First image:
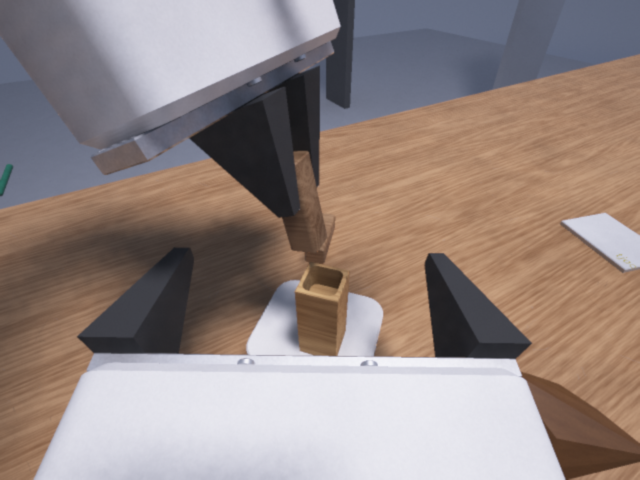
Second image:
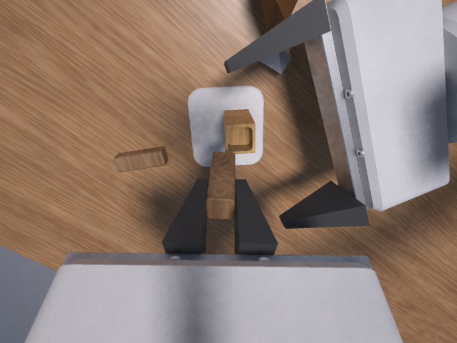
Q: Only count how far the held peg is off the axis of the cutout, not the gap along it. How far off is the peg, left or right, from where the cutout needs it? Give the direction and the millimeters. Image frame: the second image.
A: 12 mm left
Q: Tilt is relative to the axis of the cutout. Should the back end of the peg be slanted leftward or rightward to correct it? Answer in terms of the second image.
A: It should be slanted rightward.
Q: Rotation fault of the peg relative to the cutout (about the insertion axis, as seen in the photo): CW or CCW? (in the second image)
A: CW
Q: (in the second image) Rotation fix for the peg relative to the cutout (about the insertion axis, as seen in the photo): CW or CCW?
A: CCW
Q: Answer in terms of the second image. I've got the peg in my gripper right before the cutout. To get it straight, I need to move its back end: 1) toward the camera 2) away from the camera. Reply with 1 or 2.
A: 1
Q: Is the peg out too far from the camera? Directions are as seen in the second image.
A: Yes
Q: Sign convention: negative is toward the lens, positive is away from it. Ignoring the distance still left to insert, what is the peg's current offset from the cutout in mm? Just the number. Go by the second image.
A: 10
